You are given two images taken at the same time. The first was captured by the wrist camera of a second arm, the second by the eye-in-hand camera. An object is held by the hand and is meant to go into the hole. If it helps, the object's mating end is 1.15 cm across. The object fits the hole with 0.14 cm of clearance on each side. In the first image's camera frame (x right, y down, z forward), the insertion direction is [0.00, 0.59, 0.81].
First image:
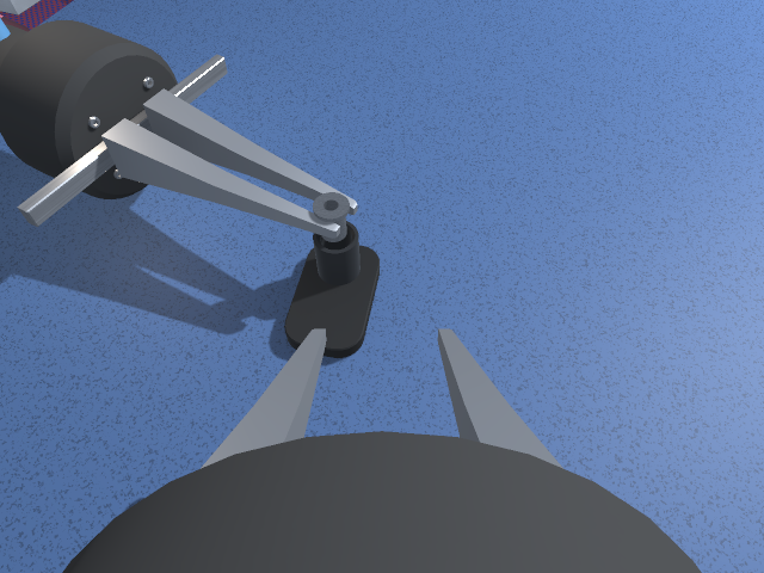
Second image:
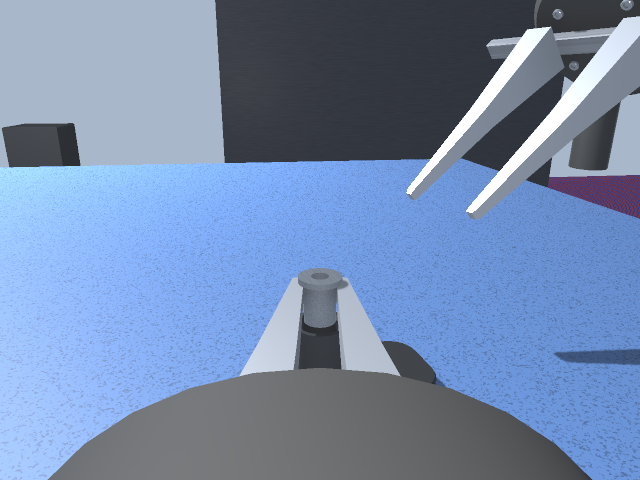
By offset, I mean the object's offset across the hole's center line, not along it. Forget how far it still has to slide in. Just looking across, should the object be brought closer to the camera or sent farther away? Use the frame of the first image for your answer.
closer
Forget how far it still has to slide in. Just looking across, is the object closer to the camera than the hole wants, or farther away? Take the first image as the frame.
farther away
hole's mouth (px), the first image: (335, 235)
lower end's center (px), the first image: (333, 232)
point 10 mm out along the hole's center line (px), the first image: (334, 220)
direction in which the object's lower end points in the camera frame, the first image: [0.00, 0.59, 0.81]
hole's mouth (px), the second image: (320, 322)
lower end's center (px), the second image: (319, 320)
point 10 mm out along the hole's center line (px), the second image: (320, 296)
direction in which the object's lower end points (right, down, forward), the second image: [-0.01, 0.95, 0.30]
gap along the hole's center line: 1.4 mm
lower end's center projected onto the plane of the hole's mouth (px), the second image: (319, 323)
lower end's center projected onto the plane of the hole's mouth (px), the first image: (334, 234)
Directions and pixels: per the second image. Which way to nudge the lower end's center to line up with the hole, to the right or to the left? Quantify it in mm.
right, 0.4 mm
